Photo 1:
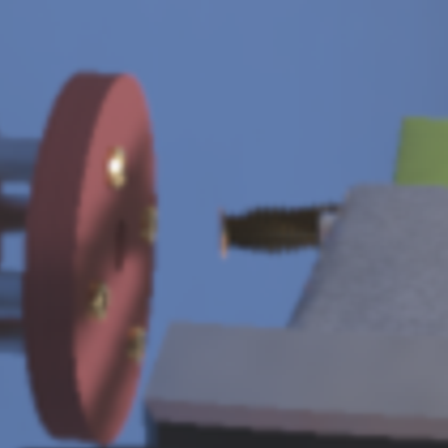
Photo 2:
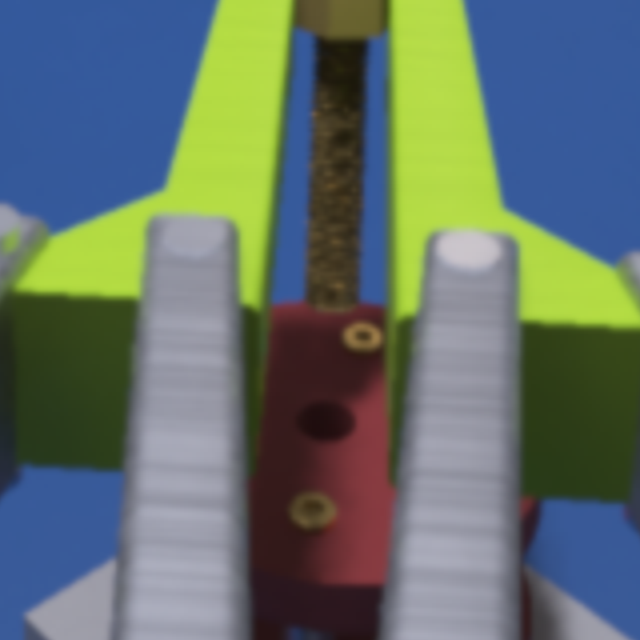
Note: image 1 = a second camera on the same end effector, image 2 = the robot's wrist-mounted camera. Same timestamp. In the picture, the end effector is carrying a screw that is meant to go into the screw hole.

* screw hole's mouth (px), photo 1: (120, 246)
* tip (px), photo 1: (220, 232)
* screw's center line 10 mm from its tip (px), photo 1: (307, 228)
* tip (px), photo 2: (331, 301)
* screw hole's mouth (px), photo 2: (326, 421)
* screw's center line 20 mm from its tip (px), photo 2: (339, 110)
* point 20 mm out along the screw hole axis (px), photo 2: (334, 250)
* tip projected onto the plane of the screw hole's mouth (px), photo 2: (327, 389)
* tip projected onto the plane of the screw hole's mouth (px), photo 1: (129, 226)

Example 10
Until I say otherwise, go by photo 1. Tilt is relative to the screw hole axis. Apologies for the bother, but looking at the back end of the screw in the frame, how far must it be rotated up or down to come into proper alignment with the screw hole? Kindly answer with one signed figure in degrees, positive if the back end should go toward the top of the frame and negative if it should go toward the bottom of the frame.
-6°

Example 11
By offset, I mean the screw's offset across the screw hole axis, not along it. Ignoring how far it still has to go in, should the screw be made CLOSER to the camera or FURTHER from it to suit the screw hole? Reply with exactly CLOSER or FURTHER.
CLOSER

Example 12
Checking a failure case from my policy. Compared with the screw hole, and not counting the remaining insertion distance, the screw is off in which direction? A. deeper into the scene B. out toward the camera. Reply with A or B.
A

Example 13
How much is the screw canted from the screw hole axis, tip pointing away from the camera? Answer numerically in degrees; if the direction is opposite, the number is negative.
-11

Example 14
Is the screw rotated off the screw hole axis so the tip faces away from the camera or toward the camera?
toward

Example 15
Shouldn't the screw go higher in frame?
No

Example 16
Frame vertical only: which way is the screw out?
Toward the top
